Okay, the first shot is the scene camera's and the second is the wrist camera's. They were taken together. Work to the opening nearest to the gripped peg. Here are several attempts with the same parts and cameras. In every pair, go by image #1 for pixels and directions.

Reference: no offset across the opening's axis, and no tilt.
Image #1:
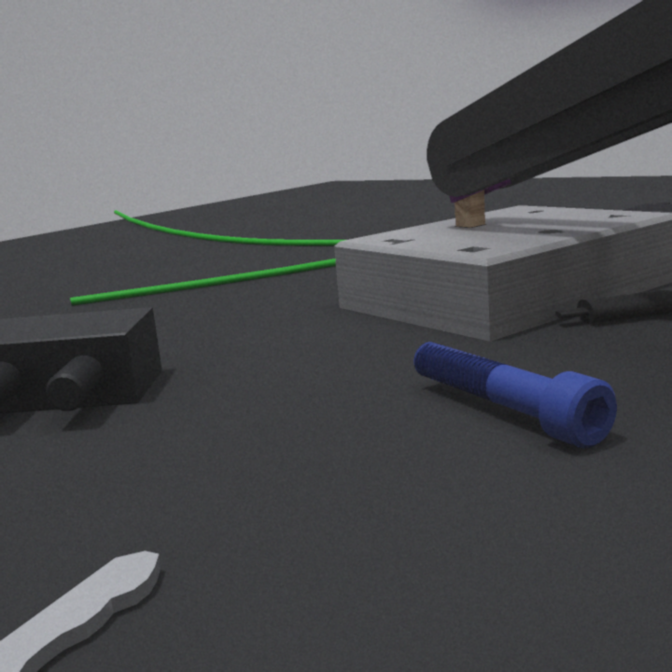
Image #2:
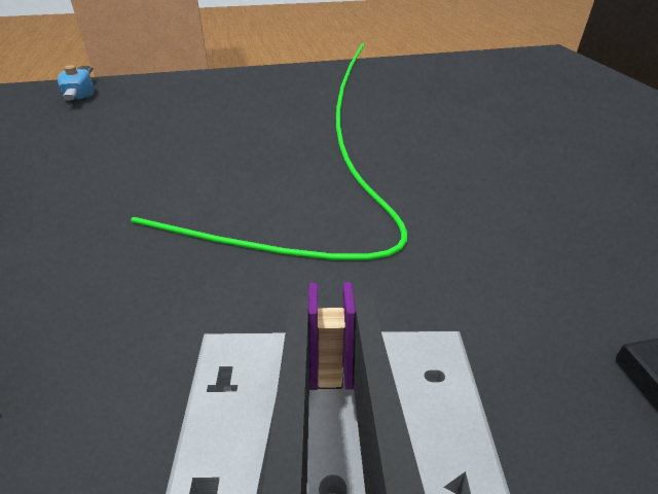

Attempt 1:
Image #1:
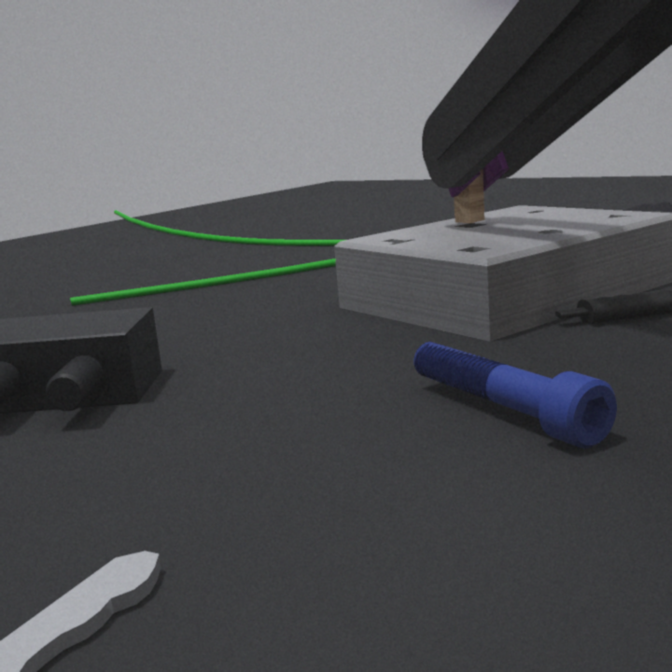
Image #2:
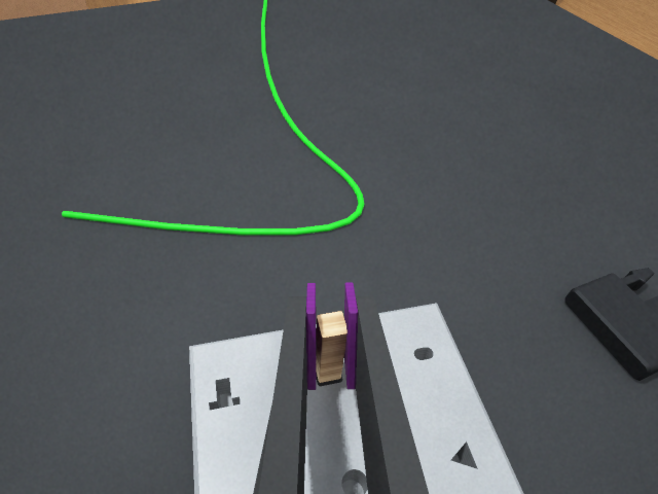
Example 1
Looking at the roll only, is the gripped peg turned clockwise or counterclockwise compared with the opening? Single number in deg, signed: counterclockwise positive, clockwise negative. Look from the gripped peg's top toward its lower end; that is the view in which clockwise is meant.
0

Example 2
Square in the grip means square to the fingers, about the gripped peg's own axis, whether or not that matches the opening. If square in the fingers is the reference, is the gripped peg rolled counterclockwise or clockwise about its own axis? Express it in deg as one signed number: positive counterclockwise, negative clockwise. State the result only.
+12
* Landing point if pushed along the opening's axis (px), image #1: (470, 225)
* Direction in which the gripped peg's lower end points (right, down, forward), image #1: [0.09, 0.96, 0.26]

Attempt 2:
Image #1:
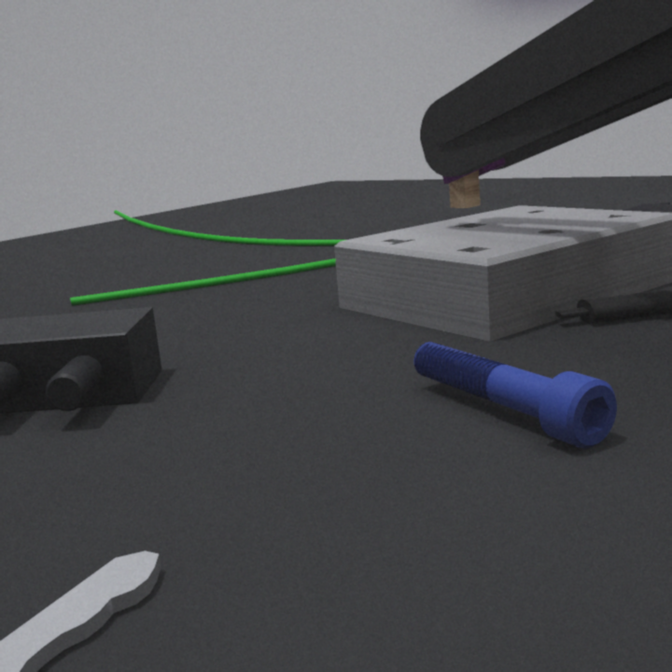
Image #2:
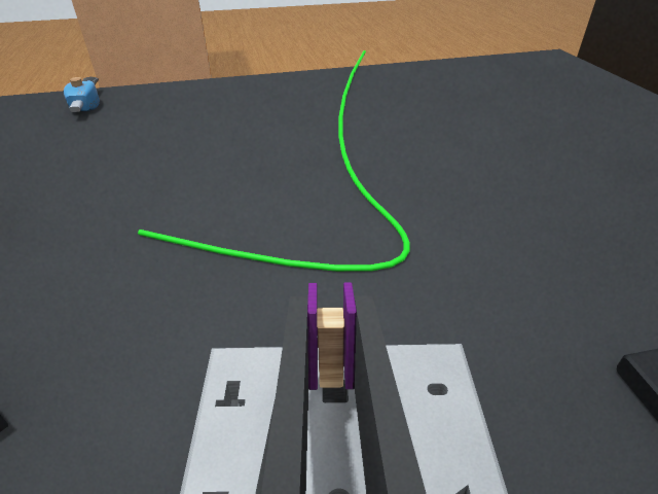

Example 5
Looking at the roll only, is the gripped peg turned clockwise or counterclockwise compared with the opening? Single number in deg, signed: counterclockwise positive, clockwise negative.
0

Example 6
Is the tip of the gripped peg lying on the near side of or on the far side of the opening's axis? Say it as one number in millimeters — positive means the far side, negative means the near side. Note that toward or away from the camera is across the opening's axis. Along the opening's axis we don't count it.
-0.3

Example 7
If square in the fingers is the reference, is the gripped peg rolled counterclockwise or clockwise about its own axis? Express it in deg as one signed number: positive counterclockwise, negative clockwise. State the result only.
0
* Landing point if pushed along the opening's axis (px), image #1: (466, 225)
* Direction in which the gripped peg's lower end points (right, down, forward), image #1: [0.09, 0.96, 0.27]

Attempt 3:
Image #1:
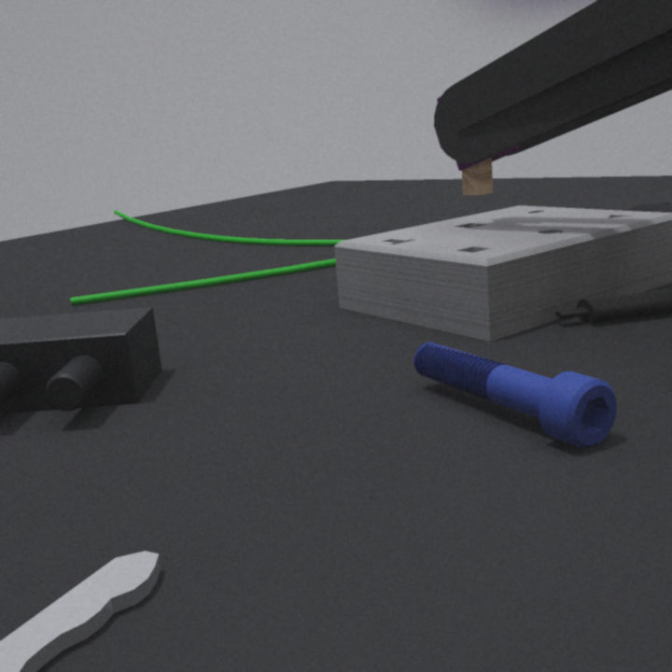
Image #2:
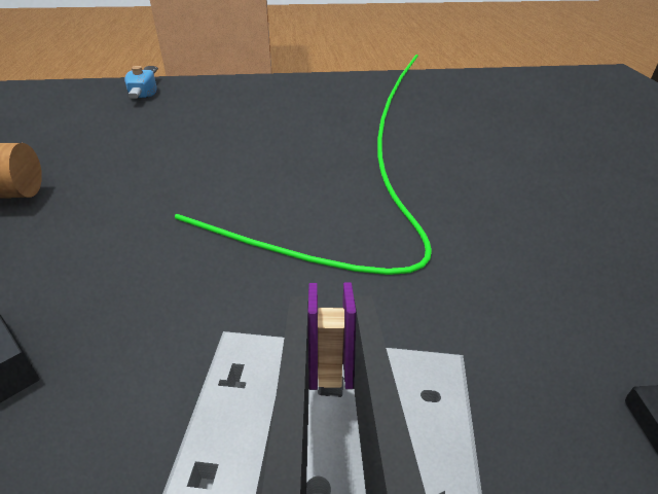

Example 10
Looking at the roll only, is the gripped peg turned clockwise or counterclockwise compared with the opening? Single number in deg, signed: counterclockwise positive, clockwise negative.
+6

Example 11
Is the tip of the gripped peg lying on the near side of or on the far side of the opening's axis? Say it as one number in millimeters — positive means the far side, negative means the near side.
-2.8

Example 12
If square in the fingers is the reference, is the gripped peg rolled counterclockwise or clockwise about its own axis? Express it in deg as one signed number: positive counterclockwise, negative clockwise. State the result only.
-2
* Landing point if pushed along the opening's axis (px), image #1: (479, 226)
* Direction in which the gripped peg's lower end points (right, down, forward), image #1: [0.09, 0.96, 0.26]

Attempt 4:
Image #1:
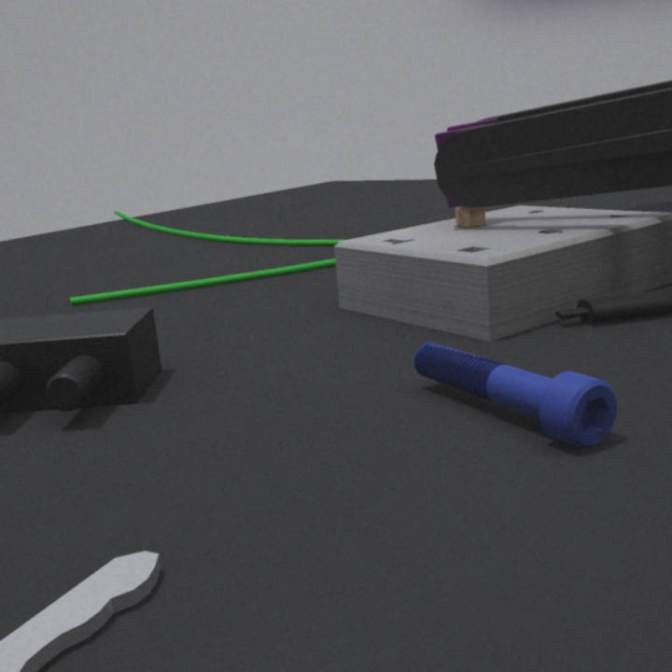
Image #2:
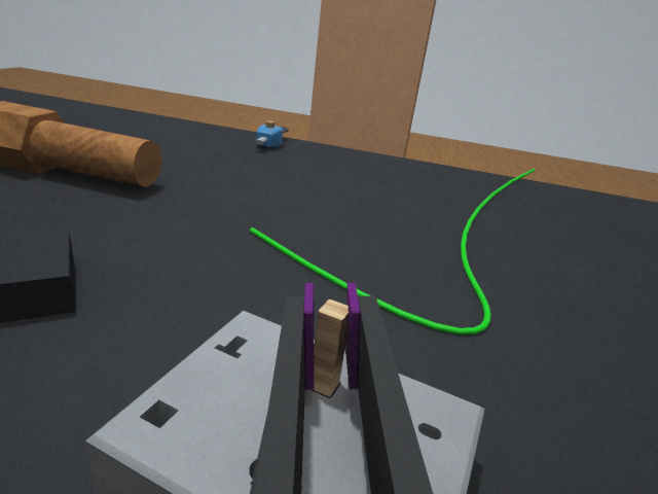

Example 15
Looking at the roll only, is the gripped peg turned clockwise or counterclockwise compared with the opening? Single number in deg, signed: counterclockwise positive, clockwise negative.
0

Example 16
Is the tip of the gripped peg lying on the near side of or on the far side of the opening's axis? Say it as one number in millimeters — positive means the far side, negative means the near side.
0.0

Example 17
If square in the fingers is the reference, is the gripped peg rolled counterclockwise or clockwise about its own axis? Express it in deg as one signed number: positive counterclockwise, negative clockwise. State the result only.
-27
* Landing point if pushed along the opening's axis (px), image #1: (470, 225)
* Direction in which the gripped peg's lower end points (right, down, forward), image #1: [0.09, 0.96, 0.27]
